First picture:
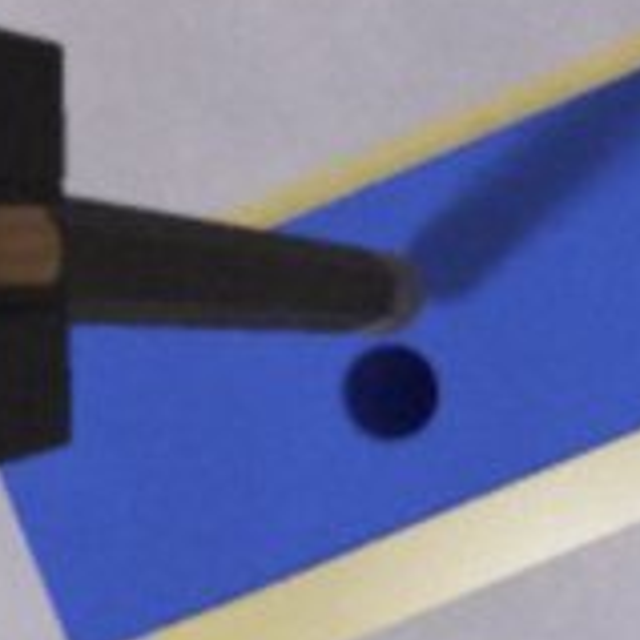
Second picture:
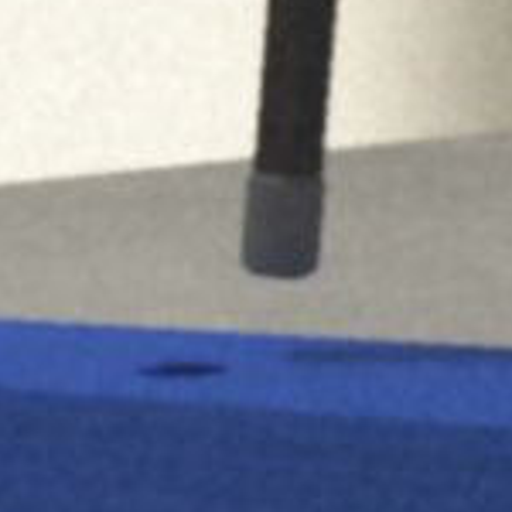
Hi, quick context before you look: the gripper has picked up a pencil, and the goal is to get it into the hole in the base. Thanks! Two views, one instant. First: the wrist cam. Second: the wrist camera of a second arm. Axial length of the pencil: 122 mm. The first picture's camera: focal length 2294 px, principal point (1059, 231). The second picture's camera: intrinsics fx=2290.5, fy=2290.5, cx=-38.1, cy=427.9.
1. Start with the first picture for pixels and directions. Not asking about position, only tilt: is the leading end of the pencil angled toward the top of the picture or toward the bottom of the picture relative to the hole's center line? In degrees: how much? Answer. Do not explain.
2.4° down
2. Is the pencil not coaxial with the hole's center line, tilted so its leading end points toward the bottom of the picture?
yes
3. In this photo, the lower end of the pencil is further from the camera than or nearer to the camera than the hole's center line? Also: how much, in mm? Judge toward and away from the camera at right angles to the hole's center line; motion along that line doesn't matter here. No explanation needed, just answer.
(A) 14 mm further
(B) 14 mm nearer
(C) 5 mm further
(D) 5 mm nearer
D
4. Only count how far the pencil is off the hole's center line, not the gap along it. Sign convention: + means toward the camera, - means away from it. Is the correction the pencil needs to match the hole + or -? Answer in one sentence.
The correction is -.
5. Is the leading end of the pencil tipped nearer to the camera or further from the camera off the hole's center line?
further
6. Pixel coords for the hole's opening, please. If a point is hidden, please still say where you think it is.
(390, 392)
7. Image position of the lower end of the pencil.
(385, 293)
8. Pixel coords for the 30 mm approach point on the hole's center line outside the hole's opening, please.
(281, 414)
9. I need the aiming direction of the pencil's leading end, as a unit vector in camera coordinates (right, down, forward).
[-0.04, 0.05, 1.00]
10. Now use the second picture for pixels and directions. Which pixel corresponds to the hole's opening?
(186, 367)
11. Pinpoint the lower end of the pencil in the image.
(278, 272)
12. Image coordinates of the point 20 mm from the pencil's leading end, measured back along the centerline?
(293, 103)
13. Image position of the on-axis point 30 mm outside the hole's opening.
(176, 111)
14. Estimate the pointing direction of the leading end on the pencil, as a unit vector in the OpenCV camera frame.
[-0.05, 0.96, 0.28]
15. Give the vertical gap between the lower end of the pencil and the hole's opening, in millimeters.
10
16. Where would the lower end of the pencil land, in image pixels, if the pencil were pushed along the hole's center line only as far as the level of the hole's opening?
(281, 356)
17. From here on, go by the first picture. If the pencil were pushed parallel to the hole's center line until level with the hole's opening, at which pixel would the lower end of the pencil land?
(417, 290)
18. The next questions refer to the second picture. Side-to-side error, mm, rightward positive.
11 mm
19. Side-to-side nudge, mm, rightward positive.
-11 mm
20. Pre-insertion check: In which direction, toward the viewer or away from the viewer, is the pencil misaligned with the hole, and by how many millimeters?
Away from the viewer, 5 mm
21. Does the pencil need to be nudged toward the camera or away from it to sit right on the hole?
Toward it
